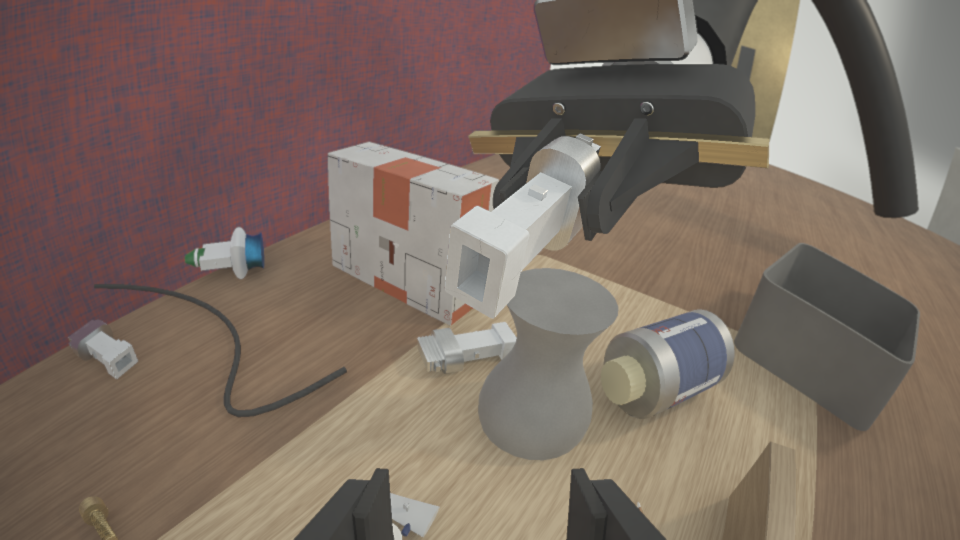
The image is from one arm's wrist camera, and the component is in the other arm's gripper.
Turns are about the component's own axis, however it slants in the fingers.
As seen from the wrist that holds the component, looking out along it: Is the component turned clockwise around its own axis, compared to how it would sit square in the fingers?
No
